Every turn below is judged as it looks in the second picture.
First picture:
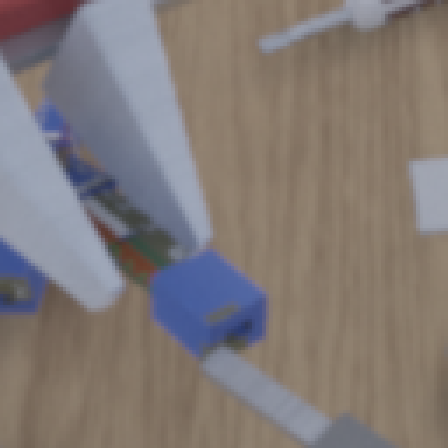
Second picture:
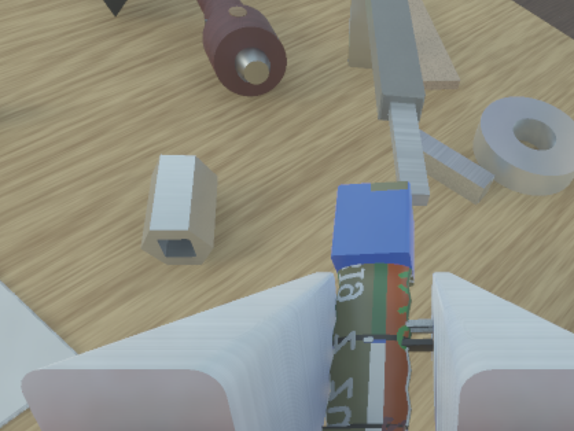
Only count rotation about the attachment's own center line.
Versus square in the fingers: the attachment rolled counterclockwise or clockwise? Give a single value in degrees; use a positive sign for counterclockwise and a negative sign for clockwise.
5

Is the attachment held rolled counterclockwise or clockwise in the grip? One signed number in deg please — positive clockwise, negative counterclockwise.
-5
